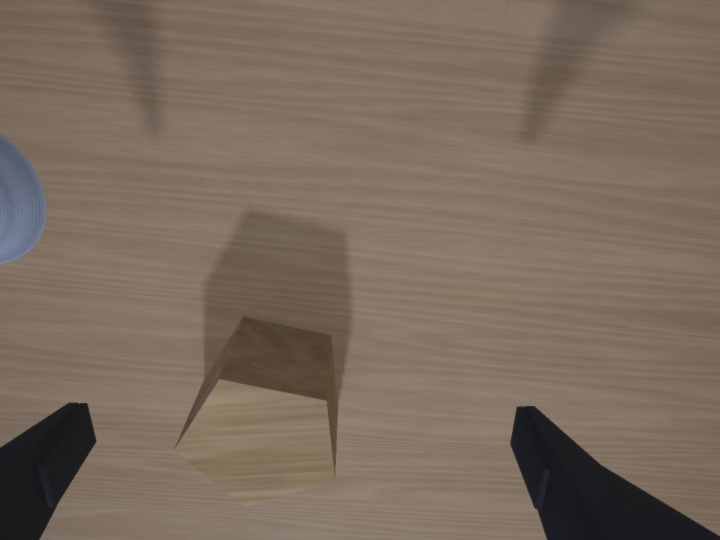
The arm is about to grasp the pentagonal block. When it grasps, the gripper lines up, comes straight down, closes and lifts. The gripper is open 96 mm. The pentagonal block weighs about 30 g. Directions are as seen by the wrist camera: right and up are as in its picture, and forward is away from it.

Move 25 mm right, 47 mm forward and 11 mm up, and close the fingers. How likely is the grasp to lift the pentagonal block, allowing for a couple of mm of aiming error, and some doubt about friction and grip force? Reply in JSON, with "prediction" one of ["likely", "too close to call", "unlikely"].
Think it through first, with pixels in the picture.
Open fingertips: [246, 343] and [547, 345]
Their height above the table: 6 mm
Way in: a finger hits the pentagonal block at [228, 412].
Answer: {"prediction": "unlikely"}

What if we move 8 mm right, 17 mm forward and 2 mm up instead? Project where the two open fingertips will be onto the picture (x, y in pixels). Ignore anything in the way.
[156, 394] and [523, 397]
